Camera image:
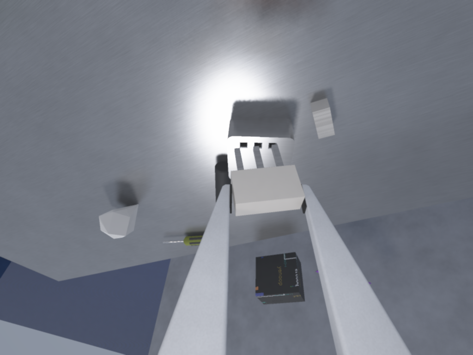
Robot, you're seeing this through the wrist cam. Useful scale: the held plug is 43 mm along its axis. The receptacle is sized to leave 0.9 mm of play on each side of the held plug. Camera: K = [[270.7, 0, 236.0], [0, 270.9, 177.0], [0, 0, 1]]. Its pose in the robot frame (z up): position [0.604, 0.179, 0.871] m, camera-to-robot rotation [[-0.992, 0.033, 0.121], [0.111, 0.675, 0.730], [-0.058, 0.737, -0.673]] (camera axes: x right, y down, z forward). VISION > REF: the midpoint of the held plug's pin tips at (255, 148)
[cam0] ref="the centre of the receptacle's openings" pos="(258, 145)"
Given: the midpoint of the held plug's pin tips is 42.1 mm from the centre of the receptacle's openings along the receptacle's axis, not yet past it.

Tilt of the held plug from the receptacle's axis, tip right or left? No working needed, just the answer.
Left
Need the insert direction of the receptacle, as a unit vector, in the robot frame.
[0.00, 0.00, -1.00]
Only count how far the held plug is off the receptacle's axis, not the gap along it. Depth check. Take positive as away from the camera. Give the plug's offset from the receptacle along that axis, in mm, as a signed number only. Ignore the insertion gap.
-34.3
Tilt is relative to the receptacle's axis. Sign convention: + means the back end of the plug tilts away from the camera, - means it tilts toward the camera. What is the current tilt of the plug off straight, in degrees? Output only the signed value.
+7
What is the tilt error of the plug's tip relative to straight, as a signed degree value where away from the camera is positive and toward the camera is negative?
-7°
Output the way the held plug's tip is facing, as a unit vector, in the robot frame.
[0.17, -0.13, -0.98]
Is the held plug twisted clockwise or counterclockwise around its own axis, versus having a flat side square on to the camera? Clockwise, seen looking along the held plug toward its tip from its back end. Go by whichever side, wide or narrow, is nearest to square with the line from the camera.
Clockwise
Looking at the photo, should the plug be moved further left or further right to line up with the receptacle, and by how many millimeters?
Further right, 1.6 mm
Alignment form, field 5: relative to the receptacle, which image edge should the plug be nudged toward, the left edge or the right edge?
Right edge
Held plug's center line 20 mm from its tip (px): (261, 173)
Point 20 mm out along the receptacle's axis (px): (257, 162)
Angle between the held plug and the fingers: 12 deg
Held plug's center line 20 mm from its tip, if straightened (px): (255, 170)
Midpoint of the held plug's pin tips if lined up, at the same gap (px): (257, 183)
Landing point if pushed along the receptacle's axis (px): (256, 110)
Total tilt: 12 deg
